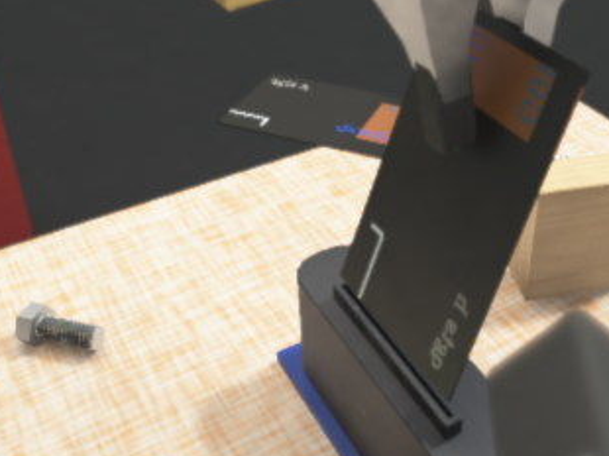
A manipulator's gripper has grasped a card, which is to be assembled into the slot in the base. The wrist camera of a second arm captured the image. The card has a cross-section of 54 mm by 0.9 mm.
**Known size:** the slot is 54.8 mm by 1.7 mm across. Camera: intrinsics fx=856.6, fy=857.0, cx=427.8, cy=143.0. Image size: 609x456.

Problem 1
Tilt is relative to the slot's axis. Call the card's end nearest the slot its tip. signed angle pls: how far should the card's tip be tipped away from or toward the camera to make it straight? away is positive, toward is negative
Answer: +13°
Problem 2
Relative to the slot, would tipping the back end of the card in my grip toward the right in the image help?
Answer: No
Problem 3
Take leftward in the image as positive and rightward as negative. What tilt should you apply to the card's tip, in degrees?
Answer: -18°
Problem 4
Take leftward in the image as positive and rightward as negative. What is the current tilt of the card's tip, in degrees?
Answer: 18°
